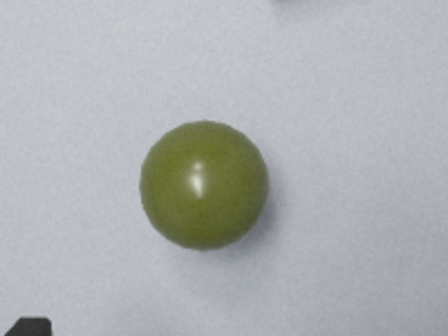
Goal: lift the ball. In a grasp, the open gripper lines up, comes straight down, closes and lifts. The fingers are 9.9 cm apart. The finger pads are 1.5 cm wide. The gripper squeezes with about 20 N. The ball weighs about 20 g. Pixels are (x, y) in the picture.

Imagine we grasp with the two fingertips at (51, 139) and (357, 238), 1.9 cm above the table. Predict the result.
It's held firmly, and lifts cleanly.
